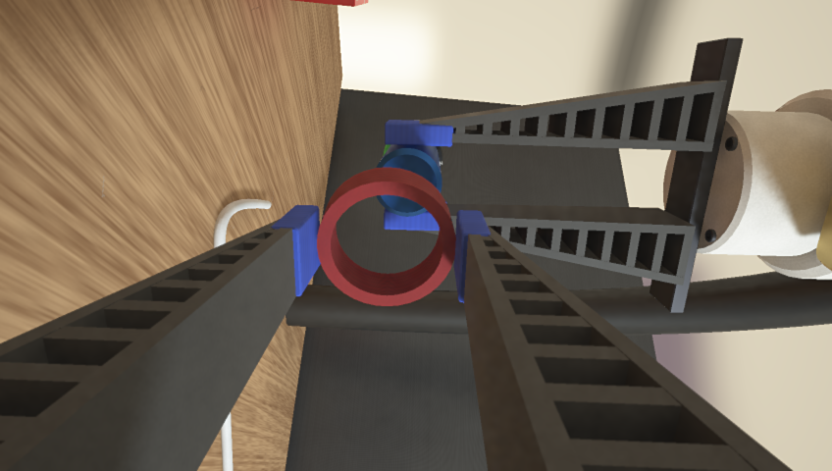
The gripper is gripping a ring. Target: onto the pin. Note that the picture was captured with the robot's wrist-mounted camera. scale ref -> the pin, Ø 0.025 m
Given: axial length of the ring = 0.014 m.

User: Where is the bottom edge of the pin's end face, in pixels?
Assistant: (407, 212)
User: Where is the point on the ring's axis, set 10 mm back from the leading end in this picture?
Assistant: (387, 241)
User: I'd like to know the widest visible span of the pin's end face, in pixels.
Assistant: 59
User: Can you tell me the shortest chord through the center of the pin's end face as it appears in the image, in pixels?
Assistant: 58
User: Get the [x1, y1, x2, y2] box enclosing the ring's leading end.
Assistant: [323, 167, 451, 283]
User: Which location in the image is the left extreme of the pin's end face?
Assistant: (377, 184)
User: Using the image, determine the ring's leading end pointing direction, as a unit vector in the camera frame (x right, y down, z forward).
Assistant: [-0.04, -0.42, 0.90]
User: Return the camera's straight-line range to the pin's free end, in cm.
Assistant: 16.7 cm
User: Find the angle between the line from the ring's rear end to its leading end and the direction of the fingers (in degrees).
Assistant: 9
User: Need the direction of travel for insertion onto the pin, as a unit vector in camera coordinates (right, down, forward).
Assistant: [0.03, -0.30, 0.95]
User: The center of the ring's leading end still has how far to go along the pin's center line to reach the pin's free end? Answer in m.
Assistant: Unclear when looking along the axis: roughly 0.0040 to 0.0220 m. A look from the side would settle it.
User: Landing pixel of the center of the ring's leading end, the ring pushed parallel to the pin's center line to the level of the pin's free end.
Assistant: (390, 219)
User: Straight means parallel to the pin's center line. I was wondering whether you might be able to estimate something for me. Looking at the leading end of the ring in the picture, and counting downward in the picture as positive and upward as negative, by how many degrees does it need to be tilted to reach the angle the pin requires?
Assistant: +8°
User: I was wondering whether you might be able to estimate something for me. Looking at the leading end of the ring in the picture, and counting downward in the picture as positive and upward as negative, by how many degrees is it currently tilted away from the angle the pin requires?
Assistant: -8°
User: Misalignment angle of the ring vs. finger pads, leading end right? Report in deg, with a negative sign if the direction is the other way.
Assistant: -4
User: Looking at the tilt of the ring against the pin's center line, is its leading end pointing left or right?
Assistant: left
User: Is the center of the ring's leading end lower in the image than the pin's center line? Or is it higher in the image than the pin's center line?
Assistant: lower
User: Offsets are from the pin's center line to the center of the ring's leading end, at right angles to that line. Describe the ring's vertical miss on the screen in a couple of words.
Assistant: Too far down
